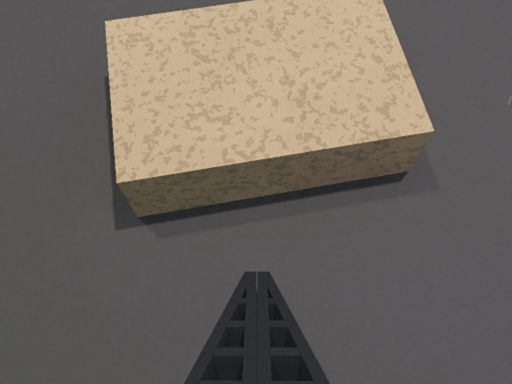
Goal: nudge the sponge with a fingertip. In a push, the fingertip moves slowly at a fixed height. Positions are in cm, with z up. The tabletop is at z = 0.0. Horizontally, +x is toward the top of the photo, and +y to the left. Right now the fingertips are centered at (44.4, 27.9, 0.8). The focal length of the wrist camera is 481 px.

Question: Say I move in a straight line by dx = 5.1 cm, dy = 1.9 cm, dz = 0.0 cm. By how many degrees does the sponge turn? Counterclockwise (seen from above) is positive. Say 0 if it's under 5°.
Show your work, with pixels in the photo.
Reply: The push goes from (257, 284) to (200, 134).
In the photo, it goes mostly up.
The center of mass is at (259, 97). Projected to the push's height, it's at (259, 105).
The push's line passes left of the center of mass.
Pushing up, left of the center of mass, turns it clockwise.
Answer: -22

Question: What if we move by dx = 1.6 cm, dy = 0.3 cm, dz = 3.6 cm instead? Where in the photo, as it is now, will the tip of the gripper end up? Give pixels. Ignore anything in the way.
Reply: (246, 181)

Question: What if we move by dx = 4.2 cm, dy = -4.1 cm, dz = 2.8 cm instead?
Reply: (405, 110)
